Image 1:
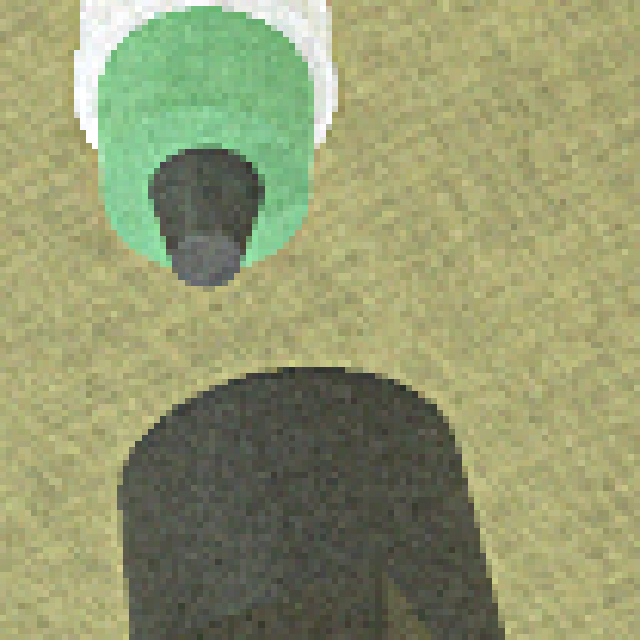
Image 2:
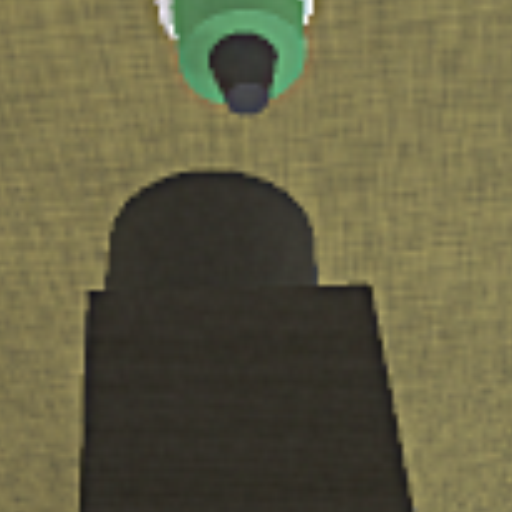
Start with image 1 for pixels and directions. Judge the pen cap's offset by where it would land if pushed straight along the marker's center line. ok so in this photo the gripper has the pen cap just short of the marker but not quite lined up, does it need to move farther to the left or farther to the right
farther to the left
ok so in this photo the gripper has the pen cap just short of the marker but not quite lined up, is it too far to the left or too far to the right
too far to the right
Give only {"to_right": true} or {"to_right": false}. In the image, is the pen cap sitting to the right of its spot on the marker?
{"to_right": true}
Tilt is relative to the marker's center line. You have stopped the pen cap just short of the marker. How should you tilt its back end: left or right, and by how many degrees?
Left, 5.4°
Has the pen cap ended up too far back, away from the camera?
No
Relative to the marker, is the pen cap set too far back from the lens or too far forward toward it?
Too far forward toward the lens, 2 mm.
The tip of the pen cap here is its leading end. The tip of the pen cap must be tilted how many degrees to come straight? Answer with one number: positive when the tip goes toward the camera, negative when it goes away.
-3.6°
